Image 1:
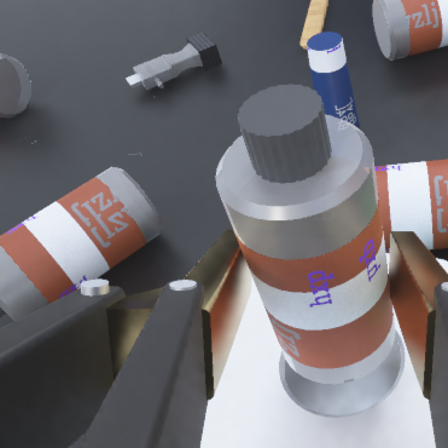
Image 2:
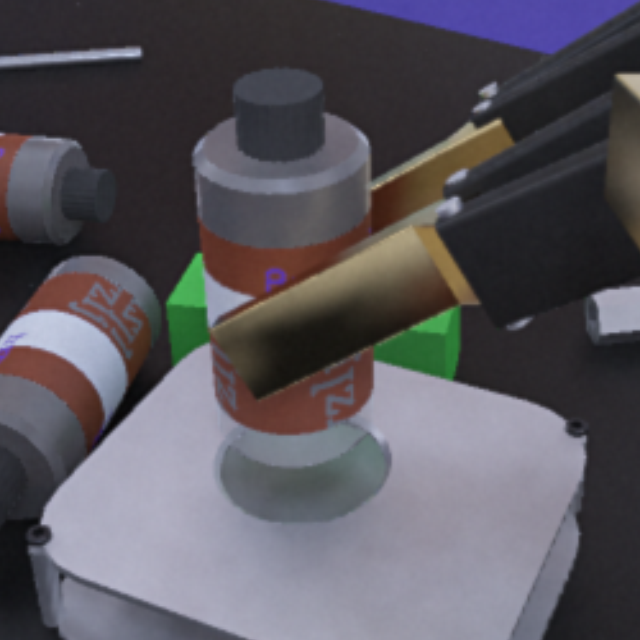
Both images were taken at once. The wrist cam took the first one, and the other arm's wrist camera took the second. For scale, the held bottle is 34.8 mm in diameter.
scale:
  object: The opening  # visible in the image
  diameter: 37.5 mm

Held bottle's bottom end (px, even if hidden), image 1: (338, 336)
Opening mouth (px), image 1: (341, 358)
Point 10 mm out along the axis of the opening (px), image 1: (336, 341)
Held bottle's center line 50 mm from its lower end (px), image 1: (308, 220)
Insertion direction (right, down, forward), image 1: [0.12, 0.63, 0.76]
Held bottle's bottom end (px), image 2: (296, 420)
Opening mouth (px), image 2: (302, 460)
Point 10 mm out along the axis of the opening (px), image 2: (300, 426)
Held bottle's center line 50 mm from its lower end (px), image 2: (285, 227)
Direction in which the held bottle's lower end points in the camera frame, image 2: [0.02, 0.88, 0.47]
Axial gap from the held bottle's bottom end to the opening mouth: 11 mm
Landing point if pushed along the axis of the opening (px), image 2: (298, 458)
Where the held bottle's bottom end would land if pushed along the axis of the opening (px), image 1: (343, 355)
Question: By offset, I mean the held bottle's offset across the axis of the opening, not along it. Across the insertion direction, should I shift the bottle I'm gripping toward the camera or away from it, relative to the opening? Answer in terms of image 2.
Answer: I should shift it toward the camera.
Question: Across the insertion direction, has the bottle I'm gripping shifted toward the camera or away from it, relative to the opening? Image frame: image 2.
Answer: It has shifted away from the camera.
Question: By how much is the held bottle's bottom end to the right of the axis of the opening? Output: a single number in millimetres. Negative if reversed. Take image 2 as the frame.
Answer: -1
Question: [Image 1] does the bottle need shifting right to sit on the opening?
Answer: no
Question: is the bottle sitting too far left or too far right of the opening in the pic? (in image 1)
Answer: too far right
